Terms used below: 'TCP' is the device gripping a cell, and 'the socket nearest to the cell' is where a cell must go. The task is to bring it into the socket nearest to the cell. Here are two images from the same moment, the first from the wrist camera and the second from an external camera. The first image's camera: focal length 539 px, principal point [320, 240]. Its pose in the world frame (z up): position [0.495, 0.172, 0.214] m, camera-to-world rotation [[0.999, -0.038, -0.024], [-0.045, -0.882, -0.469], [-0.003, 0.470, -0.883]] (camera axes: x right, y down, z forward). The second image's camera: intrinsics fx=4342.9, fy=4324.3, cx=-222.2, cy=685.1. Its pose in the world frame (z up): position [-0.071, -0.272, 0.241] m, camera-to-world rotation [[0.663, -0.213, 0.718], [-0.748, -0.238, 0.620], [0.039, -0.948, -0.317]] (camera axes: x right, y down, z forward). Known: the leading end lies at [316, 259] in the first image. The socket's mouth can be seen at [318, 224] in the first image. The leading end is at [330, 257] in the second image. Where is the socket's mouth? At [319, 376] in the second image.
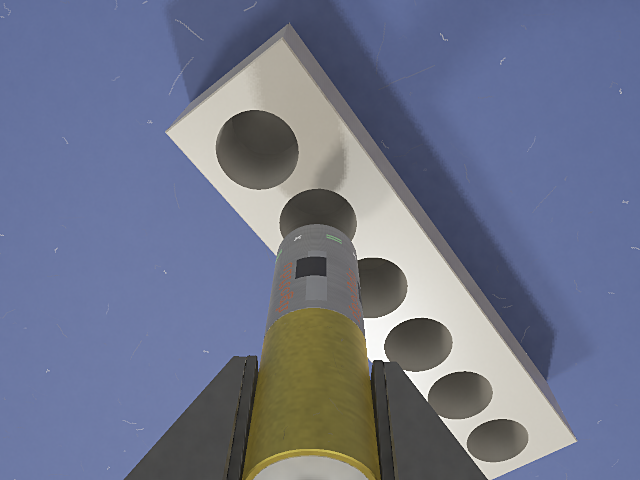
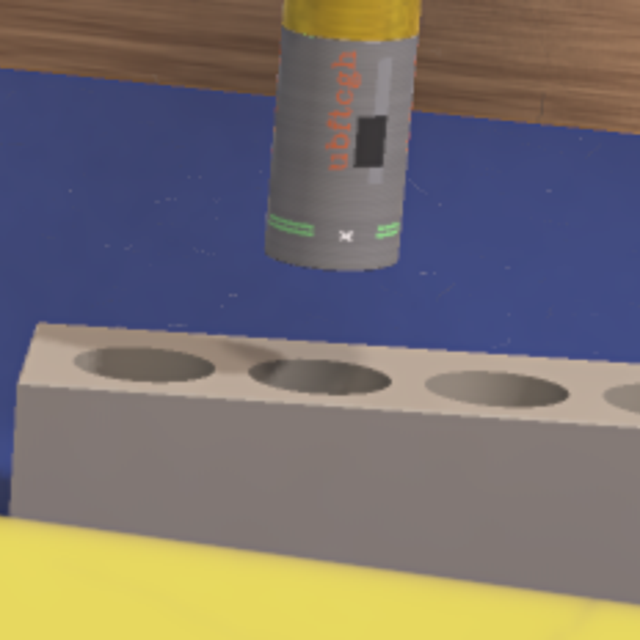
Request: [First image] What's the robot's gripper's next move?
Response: It's lined up and straight, so slide it straight in.
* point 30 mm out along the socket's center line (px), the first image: [317, 279]
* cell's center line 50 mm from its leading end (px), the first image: [313, 400]
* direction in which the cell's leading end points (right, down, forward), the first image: [0.01, -0.48, 0.88]
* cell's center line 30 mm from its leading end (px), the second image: [346, 68]
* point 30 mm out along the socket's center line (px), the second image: [334, 191]
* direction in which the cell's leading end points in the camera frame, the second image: [-0.04, 0.95, 0.32]
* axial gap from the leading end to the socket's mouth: 20 mm
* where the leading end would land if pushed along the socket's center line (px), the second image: [321, 377]
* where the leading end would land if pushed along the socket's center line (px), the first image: [317, 225]
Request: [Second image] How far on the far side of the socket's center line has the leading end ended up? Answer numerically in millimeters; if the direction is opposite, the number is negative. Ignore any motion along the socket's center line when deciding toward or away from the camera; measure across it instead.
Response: 0
